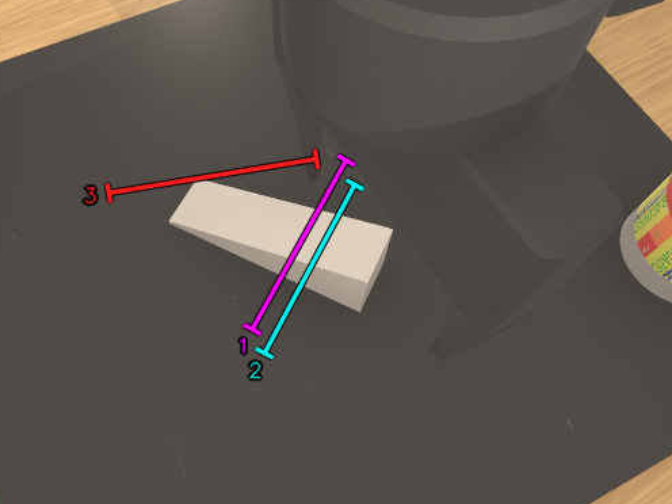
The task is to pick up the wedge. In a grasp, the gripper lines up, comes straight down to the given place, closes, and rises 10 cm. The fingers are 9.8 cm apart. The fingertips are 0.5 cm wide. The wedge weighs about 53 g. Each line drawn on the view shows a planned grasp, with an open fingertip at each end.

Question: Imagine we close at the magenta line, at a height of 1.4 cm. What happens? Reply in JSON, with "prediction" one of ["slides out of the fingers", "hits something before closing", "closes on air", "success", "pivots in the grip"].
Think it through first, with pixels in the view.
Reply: Open fingertips: [252, 329] and [346, 160]
Way in: clear.
The fingers overlap it by 1.2 cm from their tips.
Width at the pads: 2.6 cm
Once gripped, the pads press on it head-on.
Weight: about 53 g
Center of mass: [301, 244], 0.1 cm horizontally from the middle of where it's gripped
The pads can hold that.
Answer: {"prediction": "success"}
